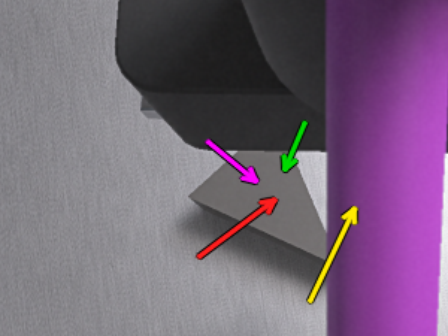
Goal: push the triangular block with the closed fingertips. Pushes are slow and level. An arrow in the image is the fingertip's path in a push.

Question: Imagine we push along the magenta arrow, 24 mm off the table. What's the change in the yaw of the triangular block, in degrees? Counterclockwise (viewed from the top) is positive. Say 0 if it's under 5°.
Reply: 0
